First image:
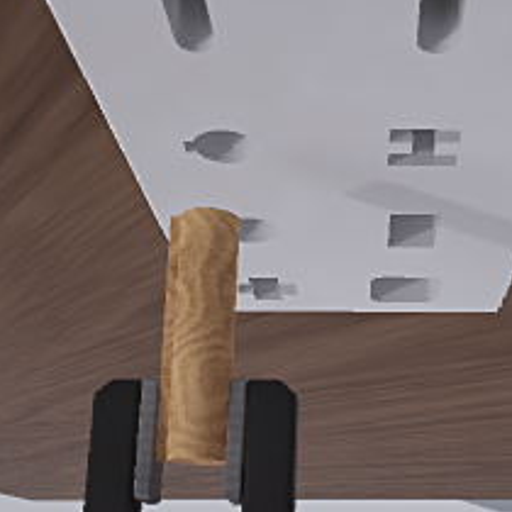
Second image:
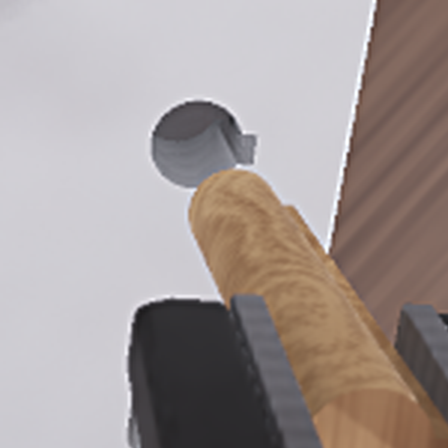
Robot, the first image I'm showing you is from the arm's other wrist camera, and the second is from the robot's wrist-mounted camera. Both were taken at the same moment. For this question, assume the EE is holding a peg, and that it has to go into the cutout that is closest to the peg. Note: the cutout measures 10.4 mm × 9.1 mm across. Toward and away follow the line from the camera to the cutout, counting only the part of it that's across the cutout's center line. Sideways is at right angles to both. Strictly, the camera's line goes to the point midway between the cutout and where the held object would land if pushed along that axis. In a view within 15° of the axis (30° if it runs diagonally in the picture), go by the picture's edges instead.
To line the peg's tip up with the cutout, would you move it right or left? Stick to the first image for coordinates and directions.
right

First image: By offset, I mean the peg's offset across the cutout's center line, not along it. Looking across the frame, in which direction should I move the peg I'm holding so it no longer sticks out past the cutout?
To the right.

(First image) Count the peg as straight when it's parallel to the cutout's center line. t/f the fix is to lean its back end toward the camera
true

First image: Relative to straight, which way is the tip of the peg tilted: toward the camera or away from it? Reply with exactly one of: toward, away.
toward

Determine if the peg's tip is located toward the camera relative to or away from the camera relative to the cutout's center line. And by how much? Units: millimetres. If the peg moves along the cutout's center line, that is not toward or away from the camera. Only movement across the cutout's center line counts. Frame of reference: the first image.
toward, 1.0 mm

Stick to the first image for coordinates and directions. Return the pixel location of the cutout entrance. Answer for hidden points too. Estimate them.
[225, 147]

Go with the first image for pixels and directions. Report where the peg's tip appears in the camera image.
[210, 218]

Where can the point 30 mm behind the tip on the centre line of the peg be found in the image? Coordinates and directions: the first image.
[198, 435]

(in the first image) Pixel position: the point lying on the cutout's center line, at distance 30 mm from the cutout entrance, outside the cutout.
[216, 351]

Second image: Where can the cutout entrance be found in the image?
[196, 144]

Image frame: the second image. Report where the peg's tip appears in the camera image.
[233, 212]

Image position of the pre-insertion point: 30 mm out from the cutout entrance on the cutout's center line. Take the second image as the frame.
[270, 317]

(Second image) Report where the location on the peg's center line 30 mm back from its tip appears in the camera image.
[347, 417]

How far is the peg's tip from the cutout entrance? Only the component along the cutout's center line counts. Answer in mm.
11.4 mm

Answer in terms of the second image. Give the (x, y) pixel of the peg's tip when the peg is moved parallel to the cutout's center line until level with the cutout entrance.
[209, 158]

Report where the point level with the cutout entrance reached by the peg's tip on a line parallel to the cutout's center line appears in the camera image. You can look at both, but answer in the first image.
[214, 142]

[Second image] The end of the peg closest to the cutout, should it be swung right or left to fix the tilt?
It should be swung right.

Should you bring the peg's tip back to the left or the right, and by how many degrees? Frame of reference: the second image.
The right, 3°
